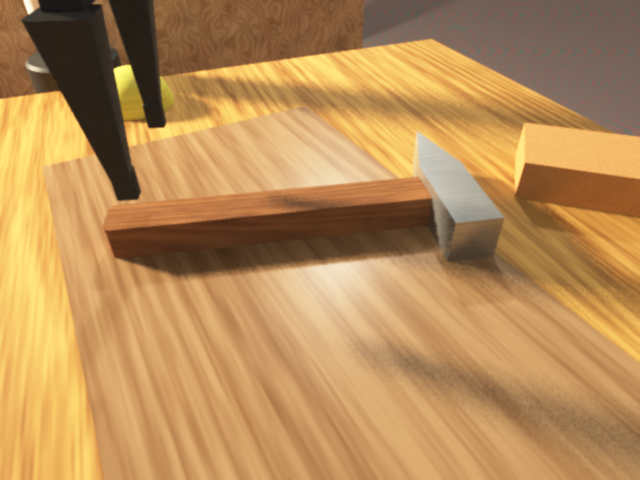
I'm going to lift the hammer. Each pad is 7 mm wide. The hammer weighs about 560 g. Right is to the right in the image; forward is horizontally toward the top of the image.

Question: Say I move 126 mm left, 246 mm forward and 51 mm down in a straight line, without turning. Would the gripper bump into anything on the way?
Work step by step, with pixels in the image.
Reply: Path of the gripper's tip: [145, 156] to [100, 81]
Height above the table: 56 mm to 5 mm
After 161 mm, a finger hits the dome at [121, 83].
Answer: Yes.
